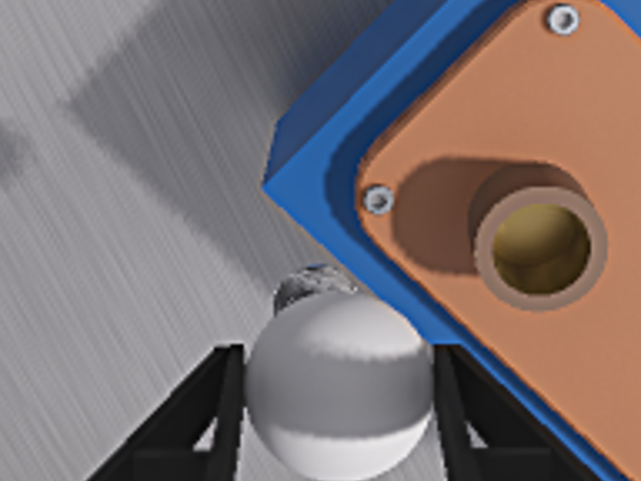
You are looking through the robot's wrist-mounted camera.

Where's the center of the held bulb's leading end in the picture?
[314, 305]

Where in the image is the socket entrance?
[541, 250]

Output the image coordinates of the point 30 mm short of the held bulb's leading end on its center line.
[343, 402]

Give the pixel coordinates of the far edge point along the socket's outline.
[547, 295]

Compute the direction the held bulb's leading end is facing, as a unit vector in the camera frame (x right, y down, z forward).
[-0.09, -0.32, 0.94]

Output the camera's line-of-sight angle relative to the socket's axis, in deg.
20°

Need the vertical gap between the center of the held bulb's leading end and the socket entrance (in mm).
4.8 mm

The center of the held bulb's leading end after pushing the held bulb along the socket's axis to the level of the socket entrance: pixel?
[315, 292]

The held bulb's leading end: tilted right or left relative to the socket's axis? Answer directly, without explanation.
left

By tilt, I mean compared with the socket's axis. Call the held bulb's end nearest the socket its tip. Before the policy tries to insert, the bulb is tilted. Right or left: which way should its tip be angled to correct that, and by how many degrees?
Right, 8 degrees

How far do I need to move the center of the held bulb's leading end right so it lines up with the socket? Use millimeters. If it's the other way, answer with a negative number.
31.1

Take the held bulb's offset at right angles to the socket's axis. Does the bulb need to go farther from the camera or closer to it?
Closer to the camera, by 0.9 mm.

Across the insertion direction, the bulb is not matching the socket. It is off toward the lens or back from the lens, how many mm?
Back from the lens, 0.9 mm.

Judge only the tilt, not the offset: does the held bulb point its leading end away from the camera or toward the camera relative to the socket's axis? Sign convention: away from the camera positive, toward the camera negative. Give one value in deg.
-2

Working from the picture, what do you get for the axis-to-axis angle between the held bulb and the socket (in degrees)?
8°
